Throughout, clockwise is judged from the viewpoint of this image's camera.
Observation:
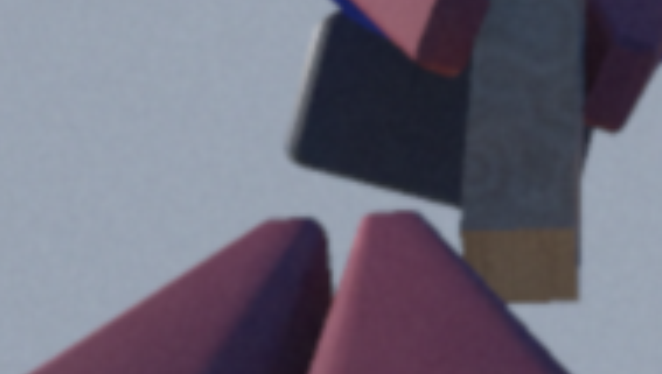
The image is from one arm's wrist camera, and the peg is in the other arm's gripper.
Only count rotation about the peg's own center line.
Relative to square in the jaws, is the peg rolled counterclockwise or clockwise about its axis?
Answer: Counterclockwise
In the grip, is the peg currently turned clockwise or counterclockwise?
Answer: Counterclockwise
